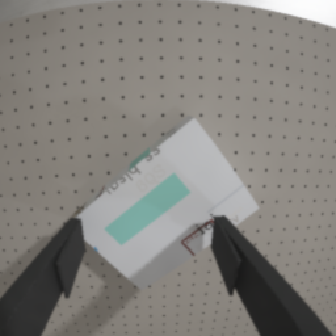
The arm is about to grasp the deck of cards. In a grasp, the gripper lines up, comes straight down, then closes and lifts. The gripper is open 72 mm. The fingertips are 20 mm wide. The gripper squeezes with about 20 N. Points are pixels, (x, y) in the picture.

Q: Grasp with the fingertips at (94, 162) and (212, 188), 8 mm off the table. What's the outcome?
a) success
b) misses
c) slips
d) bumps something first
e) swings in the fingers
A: d
